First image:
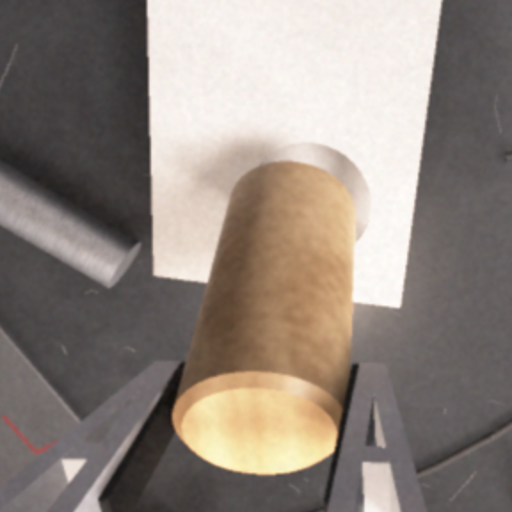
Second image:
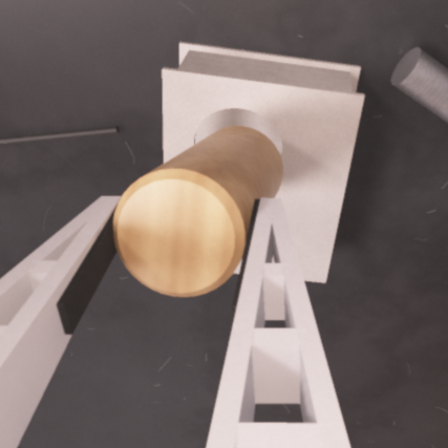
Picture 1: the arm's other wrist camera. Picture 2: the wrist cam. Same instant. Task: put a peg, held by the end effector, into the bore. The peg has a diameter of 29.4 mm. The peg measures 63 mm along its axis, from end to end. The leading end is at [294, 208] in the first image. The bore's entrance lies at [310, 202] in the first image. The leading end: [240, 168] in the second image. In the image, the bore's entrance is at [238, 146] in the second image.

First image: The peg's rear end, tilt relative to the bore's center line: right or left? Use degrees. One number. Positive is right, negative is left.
4

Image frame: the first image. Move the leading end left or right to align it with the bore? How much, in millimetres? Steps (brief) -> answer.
Leading end at [294, 208], bore at [310, 202]
Gap along the axis ≈ 10.8 mm
Pushed straight in, it lands at [302, 196]
Its miss has a component of 7.9 px left
Scale that way ≈ 3.96 px/mm
Offset = 7.9 / 3.96 = 2.0 mm
Final answer: 2.0 mm right

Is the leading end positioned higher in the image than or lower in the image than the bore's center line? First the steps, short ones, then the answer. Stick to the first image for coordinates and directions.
Leading end at [294, 208], bore at [310, 202]
Gap along the axis ≈ 10.8 mm
Pushed straight in, it lands at [302, 196]
Its miss has a component of 6.3 px toward the top of the picture
Scale that way ≈ 3.84 px/mm
Offset = 6.3 / 3.84 = 1.6 mm
Final answer: Higher

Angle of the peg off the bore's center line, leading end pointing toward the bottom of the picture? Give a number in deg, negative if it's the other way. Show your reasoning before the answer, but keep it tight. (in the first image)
Leading end at [294, 208]
50 mm back along its center line: [269, 375]
If it were straight, that would be at [235, 294]
The difference has a component of 91.0 px toward the bottom of the picture
At about 5.07 px/mm, that's 91.0 / 5.07 = 17.9 mm
Its rear end leans asin(17.9 / 50) = 21° that way, so its leading end points toward the top of the picture
Final answer: -21

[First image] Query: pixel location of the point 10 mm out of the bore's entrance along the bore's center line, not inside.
[303, 214]

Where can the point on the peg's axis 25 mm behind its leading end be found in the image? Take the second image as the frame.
[220, 189]

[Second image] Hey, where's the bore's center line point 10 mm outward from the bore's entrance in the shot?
[234, 163]

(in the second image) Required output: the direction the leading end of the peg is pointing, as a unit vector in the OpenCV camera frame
[0.06, -0.17, 0.98]

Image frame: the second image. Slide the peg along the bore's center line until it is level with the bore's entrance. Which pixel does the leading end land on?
[244, 150]

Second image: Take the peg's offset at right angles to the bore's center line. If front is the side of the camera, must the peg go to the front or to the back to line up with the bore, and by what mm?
To the front, 1.0 mm.
